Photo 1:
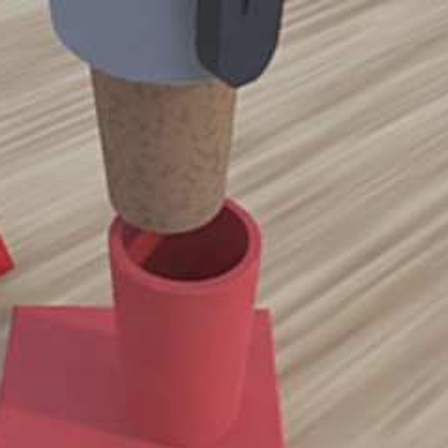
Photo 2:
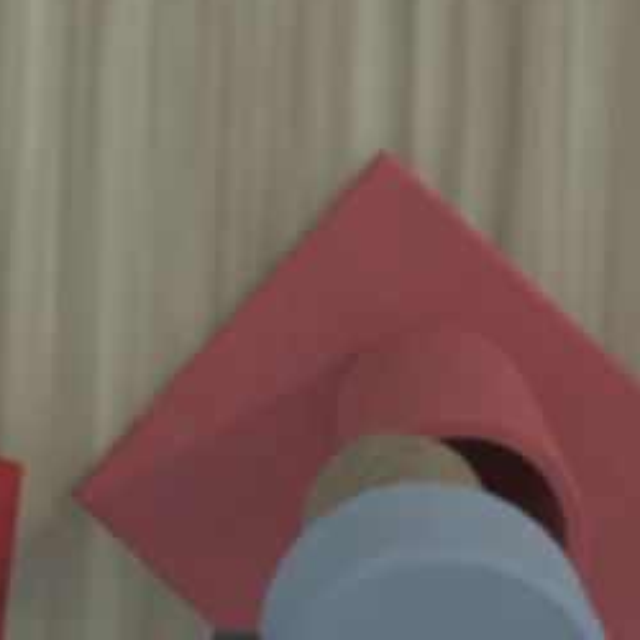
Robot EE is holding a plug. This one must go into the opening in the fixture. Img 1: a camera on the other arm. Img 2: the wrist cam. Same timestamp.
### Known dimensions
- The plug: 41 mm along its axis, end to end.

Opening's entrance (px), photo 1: (185, 236)
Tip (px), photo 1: (166, 191)
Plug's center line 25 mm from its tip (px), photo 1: (164, 31)
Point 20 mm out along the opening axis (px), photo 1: (188, 116)
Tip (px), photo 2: (396, 525)
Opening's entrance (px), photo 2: (465, 539)
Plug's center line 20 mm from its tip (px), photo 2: (416, 612)
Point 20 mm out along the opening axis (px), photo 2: (485, 616)
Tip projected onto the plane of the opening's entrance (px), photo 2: (394, 515)
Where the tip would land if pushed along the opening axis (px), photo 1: (166, 207)
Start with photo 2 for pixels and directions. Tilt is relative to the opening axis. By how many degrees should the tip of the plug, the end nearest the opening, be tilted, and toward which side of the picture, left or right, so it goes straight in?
2° to the right
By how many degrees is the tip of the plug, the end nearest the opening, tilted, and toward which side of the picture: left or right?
2° to the left
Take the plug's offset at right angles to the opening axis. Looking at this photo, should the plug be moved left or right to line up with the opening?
It should be moved right.
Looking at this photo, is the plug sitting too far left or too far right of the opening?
It's sitting too far left.
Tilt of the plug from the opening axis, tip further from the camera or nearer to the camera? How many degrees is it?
Nearer, 3°
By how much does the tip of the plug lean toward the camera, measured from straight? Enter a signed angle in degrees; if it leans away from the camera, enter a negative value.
3°
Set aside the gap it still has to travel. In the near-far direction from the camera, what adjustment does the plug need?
Move it farther from the camera.
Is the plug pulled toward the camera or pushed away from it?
pulled
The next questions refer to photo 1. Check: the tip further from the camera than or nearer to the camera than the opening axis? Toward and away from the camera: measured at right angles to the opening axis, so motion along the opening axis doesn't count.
Further
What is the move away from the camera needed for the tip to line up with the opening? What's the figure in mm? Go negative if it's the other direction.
-6.7
